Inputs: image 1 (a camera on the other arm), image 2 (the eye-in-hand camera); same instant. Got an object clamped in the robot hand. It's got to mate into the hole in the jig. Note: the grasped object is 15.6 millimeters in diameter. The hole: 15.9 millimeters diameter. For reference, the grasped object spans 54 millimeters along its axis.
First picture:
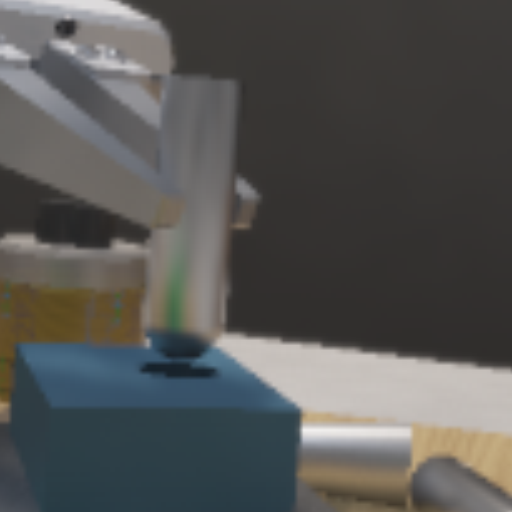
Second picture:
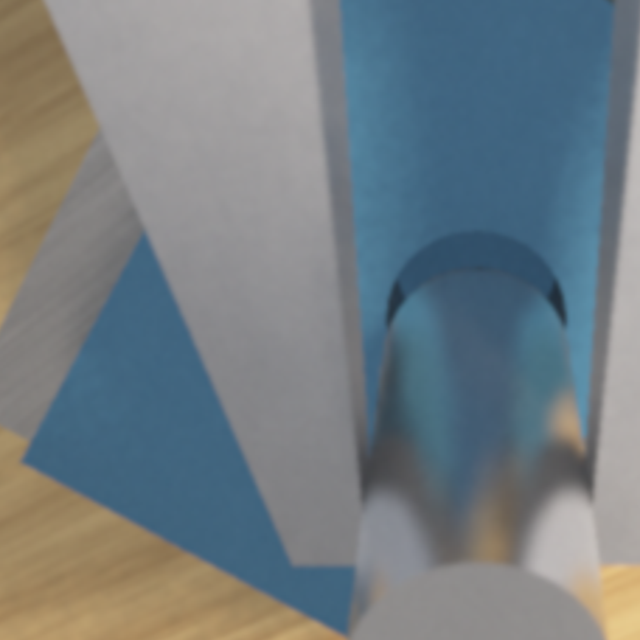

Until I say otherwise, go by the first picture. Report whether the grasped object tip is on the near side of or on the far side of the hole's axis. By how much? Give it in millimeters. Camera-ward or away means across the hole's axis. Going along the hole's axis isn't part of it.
0 mm

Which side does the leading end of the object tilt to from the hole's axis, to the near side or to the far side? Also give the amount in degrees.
0 degrees

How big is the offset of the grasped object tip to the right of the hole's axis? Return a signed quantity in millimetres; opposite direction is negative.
0

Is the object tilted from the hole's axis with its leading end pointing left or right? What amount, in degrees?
0 degrees

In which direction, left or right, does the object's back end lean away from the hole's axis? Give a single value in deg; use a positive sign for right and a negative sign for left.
0
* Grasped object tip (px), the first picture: [180, 359]
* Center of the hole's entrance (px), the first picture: [179, 370]
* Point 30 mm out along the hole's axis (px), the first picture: [192, 215]
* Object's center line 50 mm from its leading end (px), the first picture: [202, 101]
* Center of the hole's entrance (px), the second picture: [476, 320]
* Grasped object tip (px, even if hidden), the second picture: [476, 330]
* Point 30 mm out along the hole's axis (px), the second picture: [476, 473]
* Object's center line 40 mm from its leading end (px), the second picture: [477, 557]
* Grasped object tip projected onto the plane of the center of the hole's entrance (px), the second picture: [476, 321]
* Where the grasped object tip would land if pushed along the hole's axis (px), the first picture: [179, 370]
